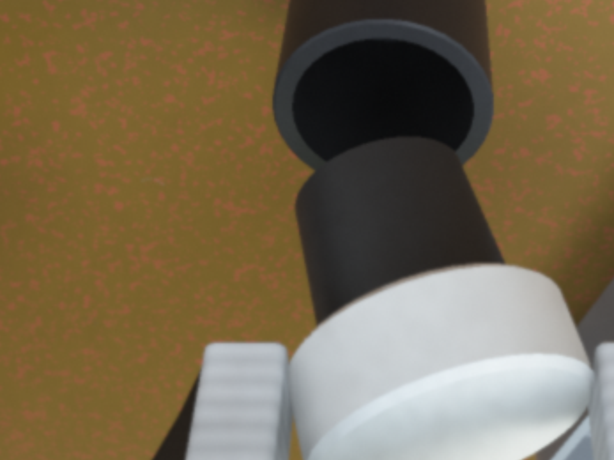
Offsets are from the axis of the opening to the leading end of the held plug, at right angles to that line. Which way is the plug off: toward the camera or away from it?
Away from the camera, 5 mm.

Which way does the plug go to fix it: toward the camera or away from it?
Toward the camera, 5 mm.

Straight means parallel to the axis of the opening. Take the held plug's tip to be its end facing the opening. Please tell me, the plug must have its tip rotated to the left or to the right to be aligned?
To the right.

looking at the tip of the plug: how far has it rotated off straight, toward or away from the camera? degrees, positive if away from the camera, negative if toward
-12°
